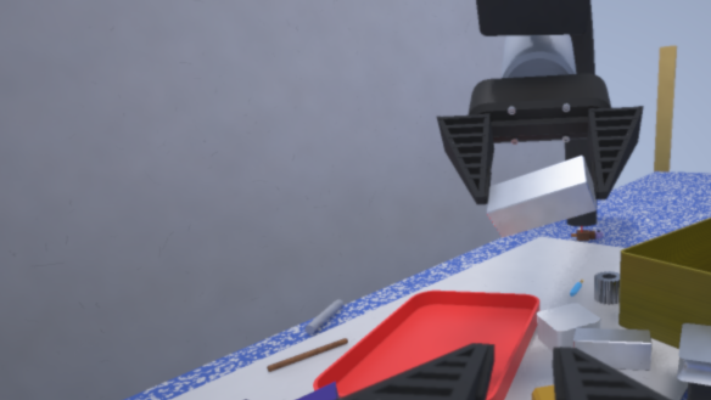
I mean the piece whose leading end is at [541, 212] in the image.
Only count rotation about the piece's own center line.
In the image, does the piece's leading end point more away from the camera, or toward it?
Toward
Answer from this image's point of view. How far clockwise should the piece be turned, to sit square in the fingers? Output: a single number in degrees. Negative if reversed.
19
